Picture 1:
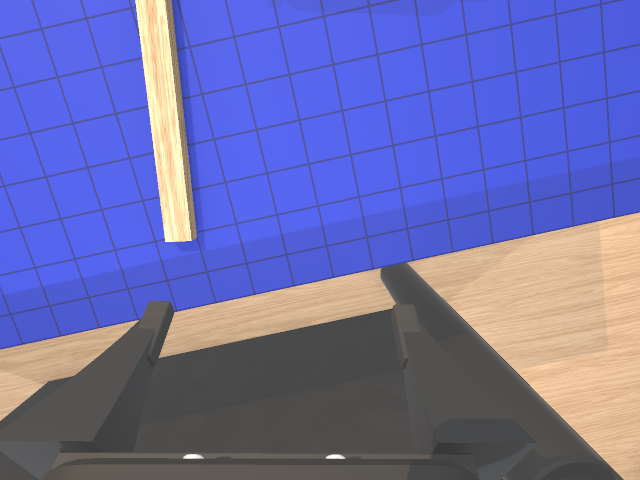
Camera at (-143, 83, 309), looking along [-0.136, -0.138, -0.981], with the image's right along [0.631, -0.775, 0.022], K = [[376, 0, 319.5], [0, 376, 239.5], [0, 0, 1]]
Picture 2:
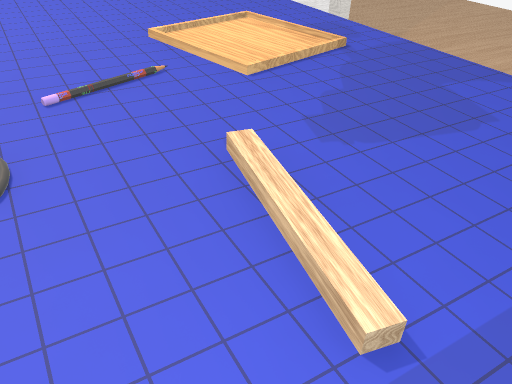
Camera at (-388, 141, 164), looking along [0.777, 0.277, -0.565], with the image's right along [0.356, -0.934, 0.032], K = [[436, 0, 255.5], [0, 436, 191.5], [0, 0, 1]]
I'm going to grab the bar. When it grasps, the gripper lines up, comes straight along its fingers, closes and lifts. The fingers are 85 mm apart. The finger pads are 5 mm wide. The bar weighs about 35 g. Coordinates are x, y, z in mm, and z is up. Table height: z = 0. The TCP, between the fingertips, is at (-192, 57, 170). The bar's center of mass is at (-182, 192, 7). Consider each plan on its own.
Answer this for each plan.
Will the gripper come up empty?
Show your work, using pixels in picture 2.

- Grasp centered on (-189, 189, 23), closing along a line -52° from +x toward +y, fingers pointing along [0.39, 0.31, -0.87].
Open fingertips: (221, 207) and (361, 186)
Their height above the table: 23 mm
Way in: clear.
Between the pads: nothing. They close 8 mm short of it.
Answer: Yes.

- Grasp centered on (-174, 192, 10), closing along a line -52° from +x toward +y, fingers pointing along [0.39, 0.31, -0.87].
Open fingertips: (227, 210) and (356, 190)
Their height above the table: 10 mm
Way in: clear.
The fingers overlap it by 7 mm from their tips.
Width at the pads: 20 mm
Once gripped, the pads press on it head-on.
Weight: about 35 g
Center of mass: (291, 210)
The pads can hold that.
Answer: No.

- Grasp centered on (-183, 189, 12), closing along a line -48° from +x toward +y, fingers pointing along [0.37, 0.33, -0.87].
Open fingertips: (228, 219) and (357, 192)
Their height above the table: 12 mm
Way in: clear.
The fingers overlap it by 4 mm from their tips.
Width at the pads: 20 mm
Once gripped, the pads press on it head-on.
Weight: about 35 g
Center of mass: (291, 210)
The pads can hold that.
Answer: No.

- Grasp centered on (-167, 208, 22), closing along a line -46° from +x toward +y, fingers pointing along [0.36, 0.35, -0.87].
Open fingertips: (210, 184) and (334, 159)
Their height above the table: 22 mm
Way in: clear.
Between the pads: nothing. They close 8 mm short of it.
Answer: Yes.

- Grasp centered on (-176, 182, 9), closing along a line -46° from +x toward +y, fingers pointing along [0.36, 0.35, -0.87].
Open fingertips: (244, 221) and (367, 191)
Their height above the table: 9 mm
Way in: clear.
The fingers overlap it by 8 mm from their tips.
Width at the pads: 20 mm
Once gripped, the pads press on it head-on.
Weight: about 35 g
Center of mass: (291, 210)
The pads can hold that.
Answer: No.

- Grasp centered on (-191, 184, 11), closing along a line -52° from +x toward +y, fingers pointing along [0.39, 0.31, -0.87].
Open fingertips: (227, 227) and (365, 205)
Their height above the table: 11 mm
Way in: clear.
The fingers overlap it by 5 mm from their tips.
Width at the pads: 20 mm
Once gripped, the pads press on it head-on.
Weight: about 35 g
Center of mass: (291, 210)
The pads can hold that.
Answer: No.
